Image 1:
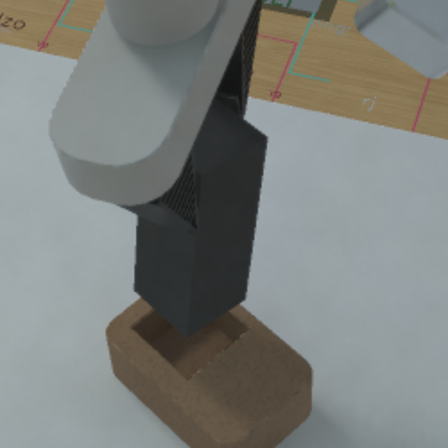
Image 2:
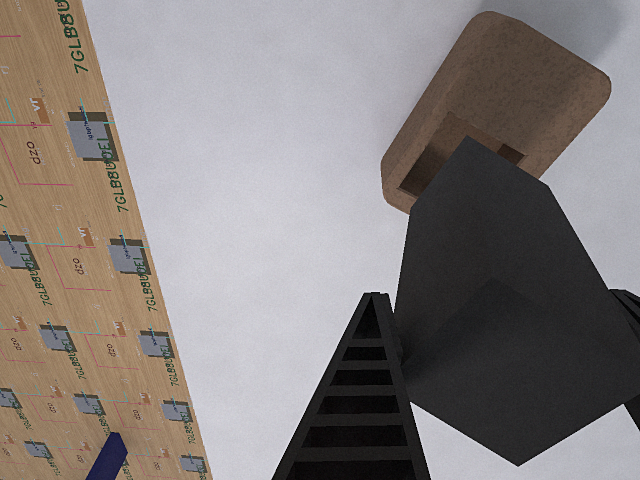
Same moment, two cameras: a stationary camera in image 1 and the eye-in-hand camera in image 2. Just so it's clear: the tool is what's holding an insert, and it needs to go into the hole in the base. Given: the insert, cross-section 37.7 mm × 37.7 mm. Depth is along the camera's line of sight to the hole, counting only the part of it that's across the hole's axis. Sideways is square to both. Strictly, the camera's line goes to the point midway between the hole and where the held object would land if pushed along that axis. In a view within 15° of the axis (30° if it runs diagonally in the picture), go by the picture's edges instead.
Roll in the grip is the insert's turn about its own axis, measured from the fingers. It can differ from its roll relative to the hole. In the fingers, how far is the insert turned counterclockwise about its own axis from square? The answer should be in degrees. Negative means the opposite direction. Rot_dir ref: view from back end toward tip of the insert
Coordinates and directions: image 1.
-28.0
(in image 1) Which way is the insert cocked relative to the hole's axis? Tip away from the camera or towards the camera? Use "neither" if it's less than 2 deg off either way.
towards
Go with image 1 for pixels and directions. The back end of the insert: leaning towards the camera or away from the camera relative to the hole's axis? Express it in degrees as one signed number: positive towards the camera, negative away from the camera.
-6.8
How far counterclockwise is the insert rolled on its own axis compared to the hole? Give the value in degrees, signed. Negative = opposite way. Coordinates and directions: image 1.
-1.0
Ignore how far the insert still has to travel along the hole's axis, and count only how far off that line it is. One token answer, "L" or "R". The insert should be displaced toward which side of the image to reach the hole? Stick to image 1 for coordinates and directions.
L
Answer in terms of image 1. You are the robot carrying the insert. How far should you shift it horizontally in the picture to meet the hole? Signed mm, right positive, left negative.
-1.2 mm
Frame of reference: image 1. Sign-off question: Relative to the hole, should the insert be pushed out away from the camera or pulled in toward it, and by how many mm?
Out away from the camera, 1.3 mm
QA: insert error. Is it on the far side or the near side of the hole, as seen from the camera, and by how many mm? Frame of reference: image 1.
Near side, 1.3 mm
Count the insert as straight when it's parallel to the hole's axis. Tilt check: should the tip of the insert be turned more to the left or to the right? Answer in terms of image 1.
right
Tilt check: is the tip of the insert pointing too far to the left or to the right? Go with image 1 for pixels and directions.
left
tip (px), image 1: (189, 295)
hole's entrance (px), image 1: (190, 327)
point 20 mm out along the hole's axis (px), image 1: (187, 304)
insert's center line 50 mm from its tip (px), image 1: (196, 220)
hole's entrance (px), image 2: (459, 172)
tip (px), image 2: (475, 197)
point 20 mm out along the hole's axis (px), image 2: (468, 190)
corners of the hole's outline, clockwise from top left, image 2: (449, 113), (525, 155), (468, 223), (398, 187)
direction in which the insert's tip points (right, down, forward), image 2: [0.26, -0.47, 0.84]
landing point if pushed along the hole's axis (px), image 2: (461, 169)
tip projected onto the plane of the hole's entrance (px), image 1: (192, 329)
